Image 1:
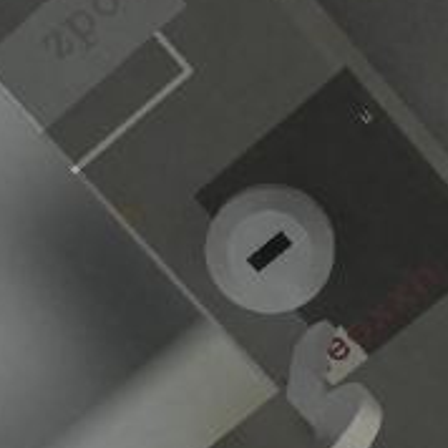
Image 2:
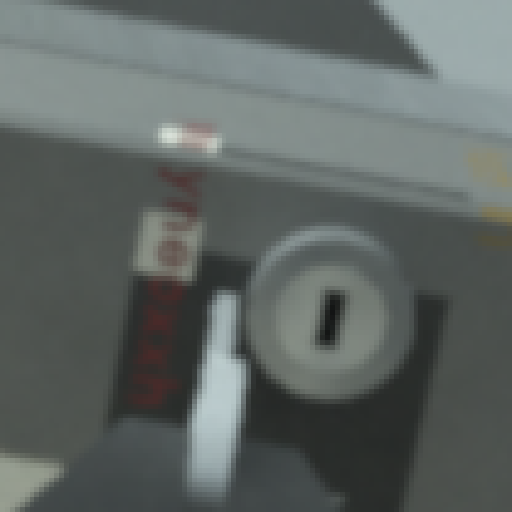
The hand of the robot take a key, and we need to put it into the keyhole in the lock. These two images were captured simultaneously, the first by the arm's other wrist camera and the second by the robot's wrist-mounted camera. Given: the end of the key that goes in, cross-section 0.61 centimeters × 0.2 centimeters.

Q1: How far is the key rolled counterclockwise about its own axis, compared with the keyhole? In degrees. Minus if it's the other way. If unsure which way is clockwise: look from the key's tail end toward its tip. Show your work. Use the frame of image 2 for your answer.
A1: Across its tip, its midline runs from (214, 311) to (233, 315)
Matched to the keyhole, that would run from (214, 311) to (233, 315)
So it's rolled about 0°
So: 0
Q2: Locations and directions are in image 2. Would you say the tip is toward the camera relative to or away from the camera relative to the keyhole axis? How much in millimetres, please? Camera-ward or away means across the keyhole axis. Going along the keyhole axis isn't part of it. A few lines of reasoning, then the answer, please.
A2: Image 2: tip at (223, 313), keyhole at (330, 319)
Image 1: tip at (316, 332), keyhole at (269, 251)
Let g be the gap along the axis, d the offset away from image 2's camera, and s the offset to the right in image 2
s ≈ -11.4 mm
In image 2 it looks -1.1 mm out along the axis: 0.32 g + 0.94 d + 0.08 s = -1.1
In image 1 it looks 9.1 mm out along the axis: 0.27 g - 0.87 d - 0.41 s = 9.1
Solving: g = 7.5 mm, d = -2.8 mm
So: Toward, 2.8 mm
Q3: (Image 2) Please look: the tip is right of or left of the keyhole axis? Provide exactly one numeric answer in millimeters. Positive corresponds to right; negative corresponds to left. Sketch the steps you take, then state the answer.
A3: Tip at (223, 313), keyhole at (330, 319)
Gap along the axis ≈ 7.5 mm
Pushed straight in, it lands at (226, 291)
Its miss has a component of 105.1 px left
Scale that way ≈ 9.23 px/mm
Offset = 105.1 / 9.23 = 11.4 mm
So: -11.4
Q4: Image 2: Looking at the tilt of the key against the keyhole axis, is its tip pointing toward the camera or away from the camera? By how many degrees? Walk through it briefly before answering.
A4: Tip at (223, 313)
30 mm back along its center line: (210, 420)
If it were straight, that would be at (210, 420)
The difference has a component of 0.0 px toward the camera
At about 10.6 px/mm, that's 0.0 / 10.6 = 0.0 mm
Its tail end leans asin(0.0 / 30) = 0° that way
So: 0 degrees
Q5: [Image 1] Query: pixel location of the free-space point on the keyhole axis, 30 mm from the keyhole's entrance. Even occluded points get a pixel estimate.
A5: (252, 315)
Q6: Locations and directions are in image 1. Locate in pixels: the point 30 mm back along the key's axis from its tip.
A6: (307, 412)
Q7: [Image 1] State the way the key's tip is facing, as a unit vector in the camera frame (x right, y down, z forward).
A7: [0.01, -0.22, 0.98]
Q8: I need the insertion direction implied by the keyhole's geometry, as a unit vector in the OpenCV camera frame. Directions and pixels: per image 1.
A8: [0.01, -0.22, 0.98]
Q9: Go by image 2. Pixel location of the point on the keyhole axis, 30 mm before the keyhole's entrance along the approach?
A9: (335, 422)
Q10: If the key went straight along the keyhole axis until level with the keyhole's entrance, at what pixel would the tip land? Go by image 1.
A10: (318, 315)
